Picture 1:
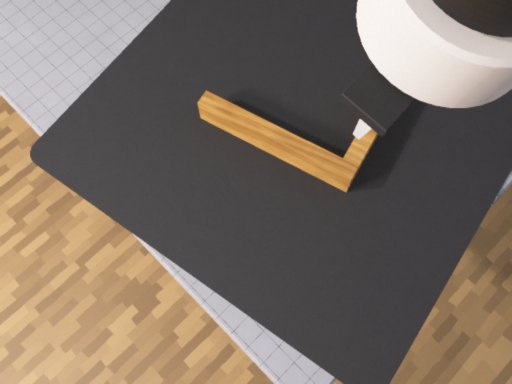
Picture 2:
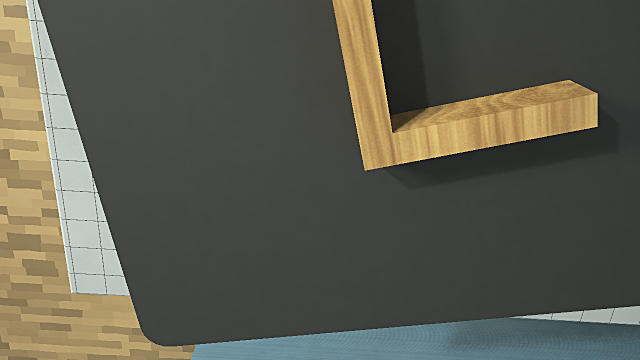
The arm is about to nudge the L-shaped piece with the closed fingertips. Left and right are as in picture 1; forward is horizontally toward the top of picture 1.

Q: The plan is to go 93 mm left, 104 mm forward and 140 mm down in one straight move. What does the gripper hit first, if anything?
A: The L-shaped piece
